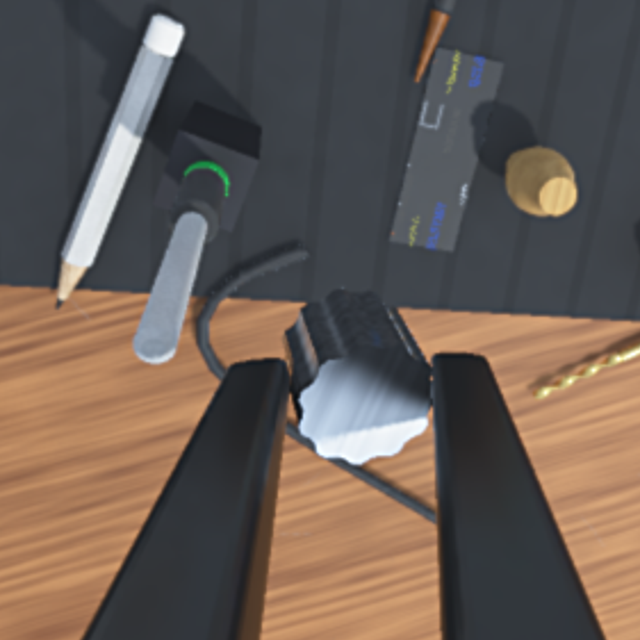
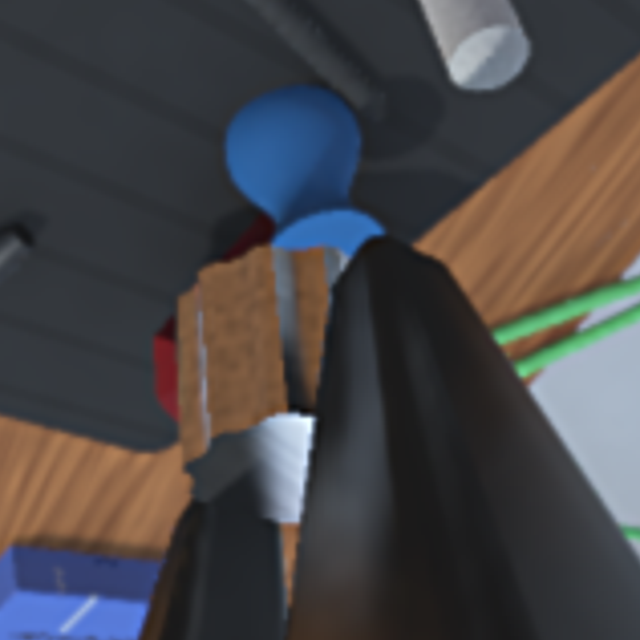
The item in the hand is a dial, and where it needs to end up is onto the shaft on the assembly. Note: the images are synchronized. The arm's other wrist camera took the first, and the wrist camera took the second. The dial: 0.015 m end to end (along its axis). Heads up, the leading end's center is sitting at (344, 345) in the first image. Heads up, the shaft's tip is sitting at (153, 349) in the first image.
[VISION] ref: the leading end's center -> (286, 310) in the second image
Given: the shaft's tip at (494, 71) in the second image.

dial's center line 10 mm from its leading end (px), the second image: (296, 417)
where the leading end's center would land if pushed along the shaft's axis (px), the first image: (343, 339)

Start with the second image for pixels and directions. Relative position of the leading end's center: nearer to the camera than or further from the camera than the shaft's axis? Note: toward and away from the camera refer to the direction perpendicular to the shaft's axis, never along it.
further

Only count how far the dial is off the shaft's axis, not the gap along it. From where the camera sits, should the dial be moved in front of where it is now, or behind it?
in front
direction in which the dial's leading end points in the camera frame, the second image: [-0.09, -0.87, 0.48]
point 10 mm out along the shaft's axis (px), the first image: (141, 385)
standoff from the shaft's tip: 2 mm
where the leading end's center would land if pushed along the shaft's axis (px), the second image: (281, 294)
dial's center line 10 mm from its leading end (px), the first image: (360, 384)

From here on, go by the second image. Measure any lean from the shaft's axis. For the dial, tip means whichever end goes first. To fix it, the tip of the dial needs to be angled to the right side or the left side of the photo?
It needs to be angled to the left side.

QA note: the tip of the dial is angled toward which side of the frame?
Right

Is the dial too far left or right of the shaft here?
left

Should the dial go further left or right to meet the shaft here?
right
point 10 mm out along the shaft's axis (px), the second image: (539, 173)
